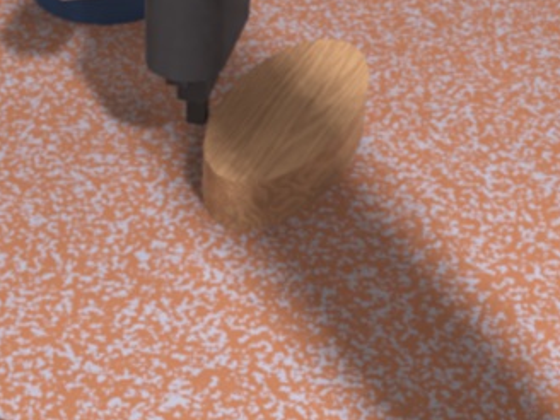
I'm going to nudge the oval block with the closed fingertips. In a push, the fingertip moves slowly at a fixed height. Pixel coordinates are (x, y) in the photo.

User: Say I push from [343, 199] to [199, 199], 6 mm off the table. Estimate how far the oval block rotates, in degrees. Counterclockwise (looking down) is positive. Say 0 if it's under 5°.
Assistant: -32
